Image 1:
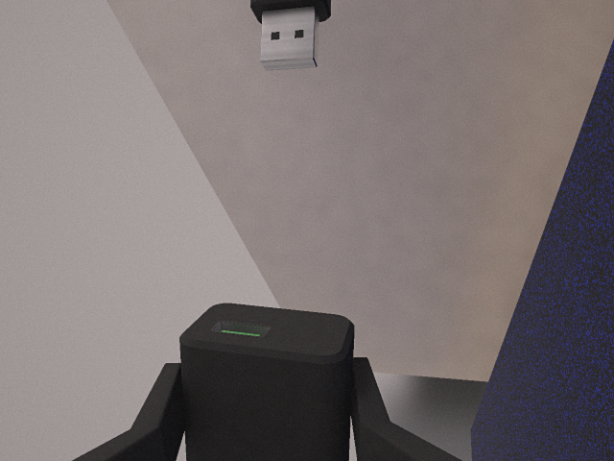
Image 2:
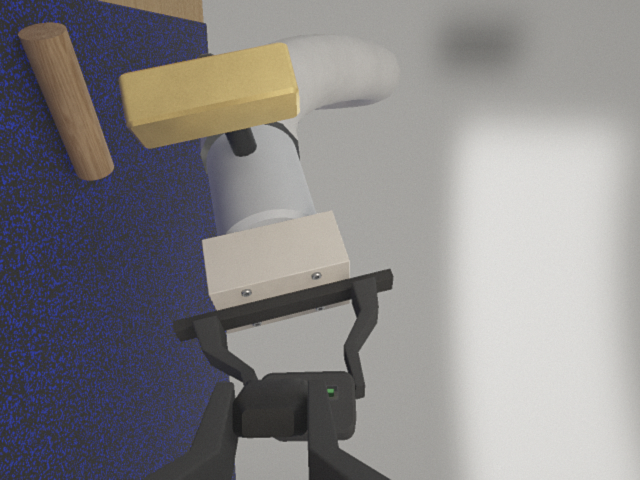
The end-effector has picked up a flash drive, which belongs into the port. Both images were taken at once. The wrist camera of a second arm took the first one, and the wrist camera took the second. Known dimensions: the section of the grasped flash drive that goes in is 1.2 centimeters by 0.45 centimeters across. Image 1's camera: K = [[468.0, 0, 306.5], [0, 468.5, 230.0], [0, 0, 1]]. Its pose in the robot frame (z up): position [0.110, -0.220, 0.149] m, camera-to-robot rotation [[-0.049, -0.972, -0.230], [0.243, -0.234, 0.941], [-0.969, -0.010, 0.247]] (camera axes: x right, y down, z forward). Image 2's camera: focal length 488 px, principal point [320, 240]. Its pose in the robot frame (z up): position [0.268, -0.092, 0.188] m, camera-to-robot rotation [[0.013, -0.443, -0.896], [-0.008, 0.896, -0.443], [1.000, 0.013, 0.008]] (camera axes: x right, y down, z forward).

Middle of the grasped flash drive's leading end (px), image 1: [288, 64]
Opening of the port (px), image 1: [241, 329]
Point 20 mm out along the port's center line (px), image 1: [239, 248]
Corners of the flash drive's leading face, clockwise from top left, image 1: [259, 61], [313, 58], [317, 67], [265, 71]
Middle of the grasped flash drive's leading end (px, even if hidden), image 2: [279, 387]
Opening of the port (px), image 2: [321, 393]
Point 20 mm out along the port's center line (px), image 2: [319, 384]
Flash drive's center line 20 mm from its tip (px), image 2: [274, 403]
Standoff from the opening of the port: 60.4 mm
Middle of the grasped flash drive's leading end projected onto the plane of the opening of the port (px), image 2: [298, 413]
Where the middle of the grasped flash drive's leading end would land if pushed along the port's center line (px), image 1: [287, 320]
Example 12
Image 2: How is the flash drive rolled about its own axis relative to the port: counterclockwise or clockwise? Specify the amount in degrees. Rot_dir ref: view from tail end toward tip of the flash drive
0°
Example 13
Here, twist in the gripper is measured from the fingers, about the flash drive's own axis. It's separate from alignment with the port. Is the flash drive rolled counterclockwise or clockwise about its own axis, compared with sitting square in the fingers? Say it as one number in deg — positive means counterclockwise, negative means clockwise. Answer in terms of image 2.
0
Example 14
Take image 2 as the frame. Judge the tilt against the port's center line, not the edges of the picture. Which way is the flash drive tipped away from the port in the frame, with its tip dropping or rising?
rising
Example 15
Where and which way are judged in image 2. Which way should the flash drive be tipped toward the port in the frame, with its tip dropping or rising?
dropping
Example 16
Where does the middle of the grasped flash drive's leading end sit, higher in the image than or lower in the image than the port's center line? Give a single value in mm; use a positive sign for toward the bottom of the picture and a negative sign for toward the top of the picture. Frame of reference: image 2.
+7.7
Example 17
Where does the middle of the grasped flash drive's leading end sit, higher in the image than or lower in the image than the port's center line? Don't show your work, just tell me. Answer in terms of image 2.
Lower
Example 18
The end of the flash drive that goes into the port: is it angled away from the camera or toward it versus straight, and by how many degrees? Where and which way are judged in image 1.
Toward the camera, 21°
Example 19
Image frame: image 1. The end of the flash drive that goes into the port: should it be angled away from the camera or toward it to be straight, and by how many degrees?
Away from the camera, 21°
